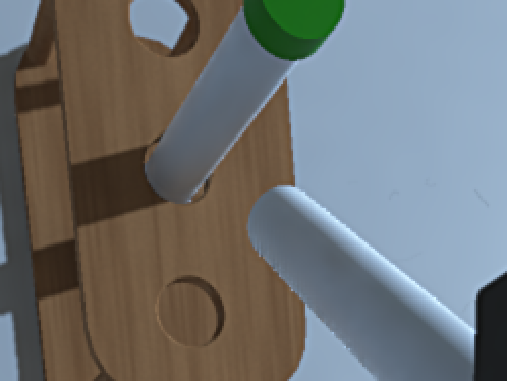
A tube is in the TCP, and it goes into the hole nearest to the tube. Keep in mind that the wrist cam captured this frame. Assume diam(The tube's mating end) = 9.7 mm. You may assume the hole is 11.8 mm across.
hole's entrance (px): (190, 311)
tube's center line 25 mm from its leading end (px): (340, 278)
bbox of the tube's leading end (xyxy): [249, 188, 310, 256]
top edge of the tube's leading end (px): (286, 188)
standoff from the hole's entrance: 0.0453 m
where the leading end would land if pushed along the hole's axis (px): (187, 309)
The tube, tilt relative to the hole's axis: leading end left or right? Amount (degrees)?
1° right
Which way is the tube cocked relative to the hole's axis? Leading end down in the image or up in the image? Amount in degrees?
32° up
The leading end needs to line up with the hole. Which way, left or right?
right
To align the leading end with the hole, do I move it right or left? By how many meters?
0.0006 m right
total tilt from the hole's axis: 32°
